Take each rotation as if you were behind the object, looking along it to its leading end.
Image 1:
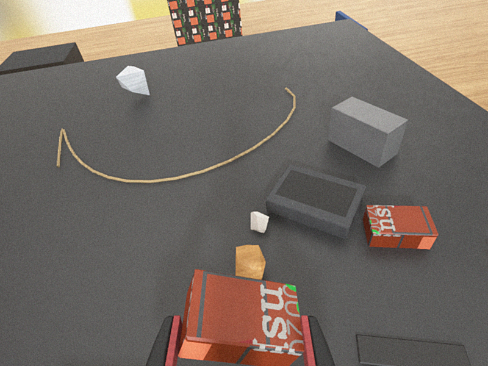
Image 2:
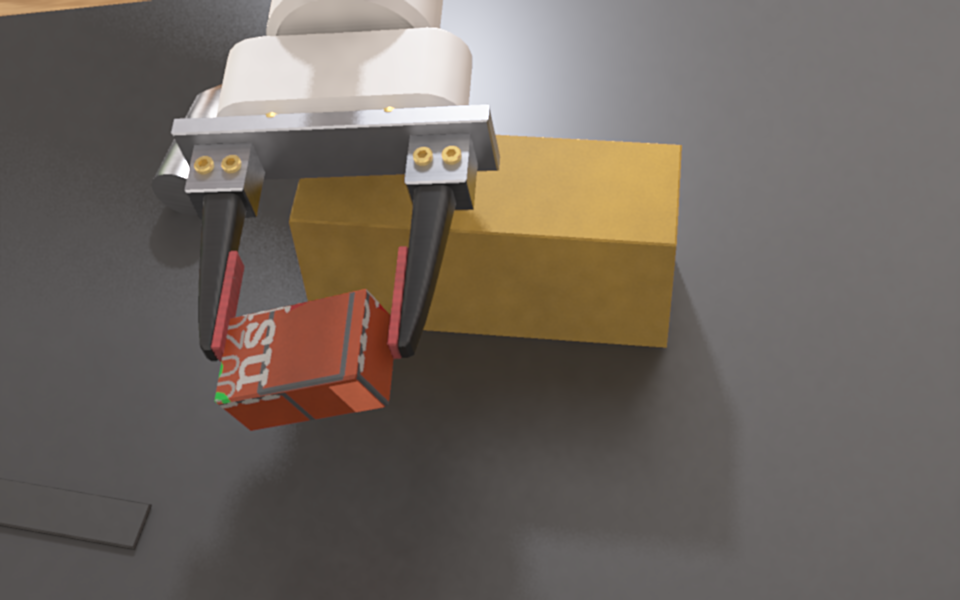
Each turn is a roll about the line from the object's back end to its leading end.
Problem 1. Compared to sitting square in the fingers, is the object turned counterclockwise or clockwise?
Clockwise
